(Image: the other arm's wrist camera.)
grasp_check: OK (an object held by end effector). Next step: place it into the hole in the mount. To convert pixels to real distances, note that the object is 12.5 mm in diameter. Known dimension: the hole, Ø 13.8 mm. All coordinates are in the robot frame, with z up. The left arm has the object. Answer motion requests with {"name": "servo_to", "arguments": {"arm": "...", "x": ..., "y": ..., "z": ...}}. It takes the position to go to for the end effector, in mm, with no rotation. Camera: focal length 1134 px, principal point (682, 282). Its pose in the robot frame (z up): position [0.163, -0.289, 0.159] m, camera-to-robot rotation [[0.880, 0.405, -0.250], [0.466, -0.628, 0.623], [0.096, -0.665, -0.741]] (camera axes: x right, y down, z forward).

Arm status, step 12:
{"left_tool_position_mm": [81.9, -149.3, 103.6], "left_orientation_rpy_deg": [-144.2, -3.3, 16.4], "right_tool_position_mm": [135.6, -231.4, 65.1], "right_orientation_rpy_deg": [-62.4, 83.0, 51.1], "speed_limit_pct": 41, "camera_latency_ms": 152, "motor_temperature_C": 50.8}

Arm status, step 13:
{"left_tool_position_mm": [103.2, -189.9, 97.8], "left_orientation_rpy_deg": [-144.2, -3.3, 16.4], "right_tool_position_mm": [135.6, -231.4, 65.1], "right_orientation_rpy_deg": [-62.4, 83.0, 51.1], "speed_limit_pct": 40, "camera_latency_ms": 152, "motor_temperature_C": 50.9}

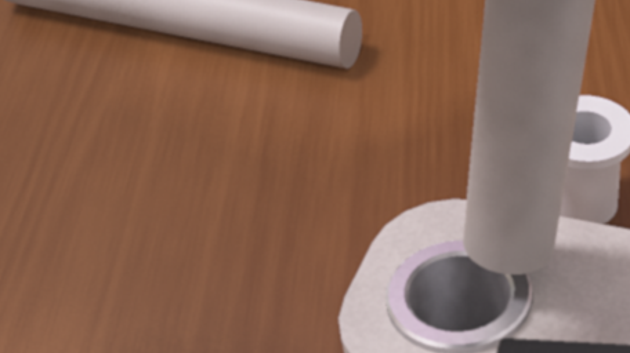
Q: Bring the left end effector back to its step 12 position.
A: {"name": "servo_to", "arguments": {"arm": "left", "x": 81.9, "y": -149.3, "z": 103.6}}

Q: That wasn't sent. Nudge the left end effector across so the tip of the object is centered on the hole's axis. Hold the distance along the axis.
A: {"name": "servo_to", "arguments": {"arm": "left", "x": 100.4, "y": -197.8, "z": 97.8}}

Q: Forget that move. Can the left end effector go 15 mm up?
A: {"name": "servo_to", "arguments": {"arm": "left", "x": 103.2, "y": -189.9, "z": 112.8}}

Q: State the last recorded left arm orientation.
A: [-144.2, -3.3, 16.4]
